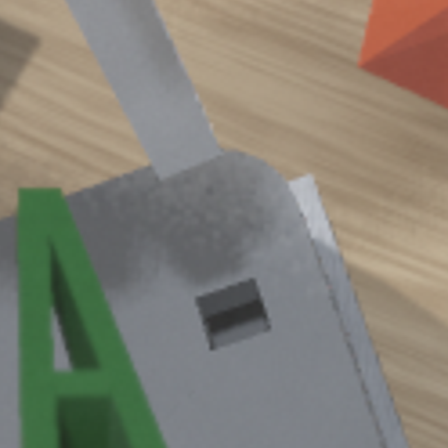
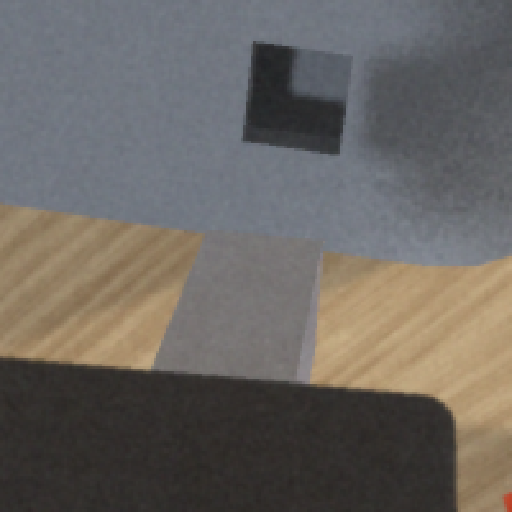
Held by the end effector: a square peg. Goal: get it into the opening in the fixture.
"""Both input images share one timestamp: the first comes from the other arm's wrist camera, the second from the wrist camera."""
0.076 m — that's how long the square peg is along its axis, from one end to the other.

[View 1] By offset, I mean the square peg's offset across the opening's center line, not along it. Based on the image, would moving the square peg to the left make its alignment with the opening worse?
No

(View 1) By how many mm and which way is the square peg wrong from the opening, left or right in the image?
4 mm right

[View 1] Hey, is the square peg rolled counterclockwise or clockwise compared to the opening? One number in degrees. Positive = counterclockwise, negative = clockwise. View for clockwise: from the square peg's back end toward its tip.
+3

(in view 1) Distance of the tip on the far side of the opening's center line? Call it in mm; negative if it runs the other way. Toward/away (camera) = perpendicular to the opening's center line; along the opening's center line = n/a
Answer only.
0

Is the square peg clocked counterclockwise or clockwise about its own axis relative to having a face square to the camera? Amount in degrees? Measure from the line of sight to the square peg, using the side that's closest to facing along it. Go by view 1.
Clockwise, 4°
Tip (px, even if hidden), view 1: (182, 144)
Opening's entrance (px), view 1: (232, 313)
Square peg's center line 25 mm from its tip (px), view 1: (126, 31)
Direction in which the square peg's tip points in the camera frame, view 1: [0.34, 0.46, 0.82]
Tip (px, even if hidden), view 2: (262, 288)
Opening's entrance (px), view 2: (296, 99)
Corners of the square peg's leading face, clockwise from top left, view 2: (215, 235), (315, 244), (308, 339), (211, 331)
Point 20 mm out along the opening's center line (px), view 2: (279, 151)
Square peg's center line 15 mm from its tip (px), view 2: (242, 359)
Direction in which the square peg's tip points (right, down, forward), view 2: [0.05, -0.46, 0.89]
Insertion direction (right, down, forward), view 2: [0.05, -0.46, 0.89]
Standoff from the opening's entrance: 43 mm
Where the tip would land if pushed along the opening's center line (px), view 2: (302, 145)
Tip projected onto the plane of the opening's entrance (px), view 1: (258, 298)

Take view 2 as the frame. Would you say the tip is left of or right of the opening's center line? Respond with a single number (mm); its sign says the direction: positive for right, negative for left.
0
